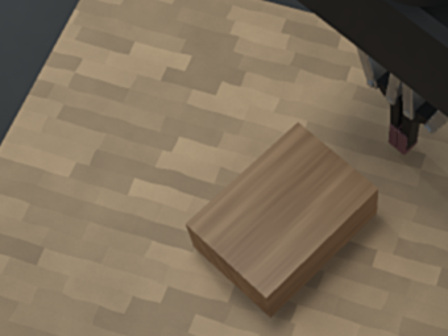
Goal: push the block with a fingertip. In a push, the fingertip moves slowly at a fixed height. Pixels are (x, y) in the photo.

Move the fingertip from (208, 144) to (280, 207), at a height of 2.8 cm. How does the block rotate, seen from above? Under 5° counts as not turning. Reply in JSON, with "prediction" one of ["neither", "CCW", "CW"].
{"prediction": "neither"}
